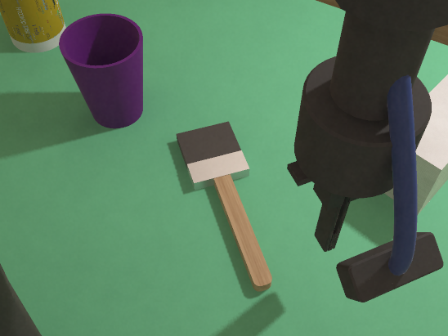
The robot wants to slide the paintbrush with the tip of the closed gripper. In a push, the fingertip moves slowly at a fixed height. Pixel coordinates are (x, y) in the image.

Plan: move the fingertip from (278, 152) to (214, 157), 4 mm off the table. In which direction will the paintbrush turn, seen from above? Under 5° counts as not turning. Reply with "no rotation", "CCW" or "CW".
CCW
